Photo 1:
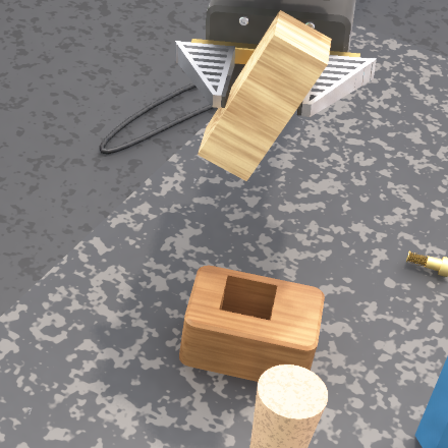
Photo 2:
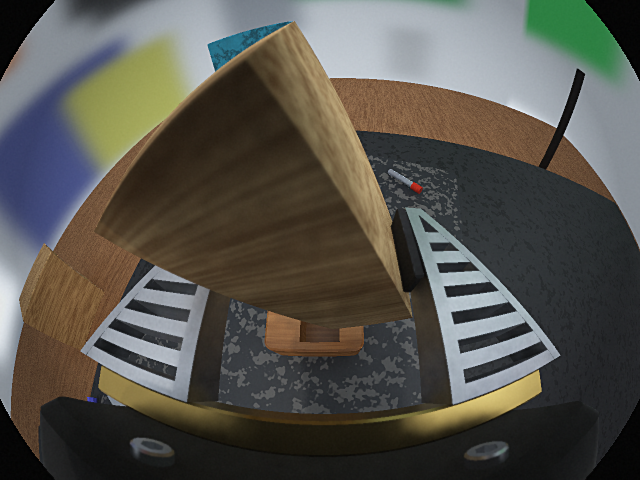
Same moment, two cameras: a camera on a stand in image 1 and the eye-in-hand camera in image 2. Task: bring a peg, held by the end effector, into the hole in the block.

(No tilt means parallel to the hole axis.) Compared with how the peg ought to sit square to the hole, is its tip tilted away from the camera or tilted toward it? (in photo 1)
Toward it
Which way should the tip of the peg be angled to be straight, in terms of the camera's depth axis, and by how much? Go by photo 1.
Away from the camera, 5°
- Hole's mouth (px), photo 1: (248, 297)
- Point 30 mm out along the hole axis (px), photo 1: (256, 259)
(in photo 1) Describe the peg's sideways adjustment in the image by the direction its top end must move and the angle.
Left, 21°
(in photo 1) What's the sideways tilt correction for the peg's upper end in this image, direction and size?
Left, 21°
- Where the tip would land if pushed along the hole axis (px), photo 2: (355, 334)
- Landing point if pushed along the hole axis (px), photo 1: (206, 277)
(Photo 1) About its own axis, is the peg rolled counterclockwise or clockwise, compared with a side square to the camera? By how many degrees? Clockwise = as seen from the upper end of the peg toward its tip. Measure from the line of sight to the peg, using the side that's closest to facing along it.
Counterclockwise, 9°
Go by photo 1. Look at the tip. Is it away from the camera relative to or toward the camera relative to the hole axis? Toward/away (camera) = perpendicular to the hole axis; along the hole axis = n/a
Away
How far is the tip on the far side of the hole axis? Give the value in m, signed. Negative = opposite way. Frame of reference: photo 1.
0.011
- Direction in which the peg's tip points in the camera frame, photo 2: [0.45, 0.44, 0.78]
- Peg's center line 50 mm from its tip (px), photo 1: (274, 80)
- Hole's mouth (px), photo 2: (319, 323)
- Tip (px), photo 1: (226, 154)
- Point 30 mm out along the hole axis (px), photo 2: (315, 311)
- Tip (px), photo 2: (367, 285)
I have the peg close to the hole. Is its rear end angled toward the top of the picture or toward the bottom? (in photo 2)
Bottom
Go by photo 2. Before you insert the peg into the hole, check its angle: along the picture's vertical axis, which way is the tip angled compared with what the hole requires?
Up
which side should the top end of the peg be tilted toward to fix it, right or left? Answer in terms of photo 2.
right
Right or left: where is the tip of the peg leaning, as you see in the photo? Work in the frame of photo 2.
right
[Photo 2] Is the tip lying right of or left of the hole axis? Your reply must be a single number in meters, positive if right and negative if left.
0.027
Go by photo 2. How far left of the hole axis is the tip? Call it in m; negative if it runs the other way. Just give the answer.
-0.027
